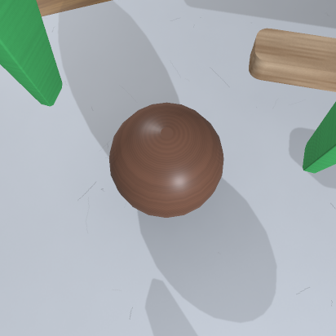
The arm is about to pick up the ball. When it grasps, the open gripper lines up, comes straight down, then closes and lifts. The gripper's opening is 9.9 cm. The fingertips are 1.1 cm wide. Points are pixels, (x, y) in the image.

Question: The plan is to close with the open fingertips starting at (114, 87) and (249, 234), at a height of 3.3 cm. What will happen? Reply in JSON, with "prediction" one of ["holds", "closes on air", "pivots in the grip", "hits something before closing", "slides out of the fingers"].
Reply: {"prediction": "holds"}
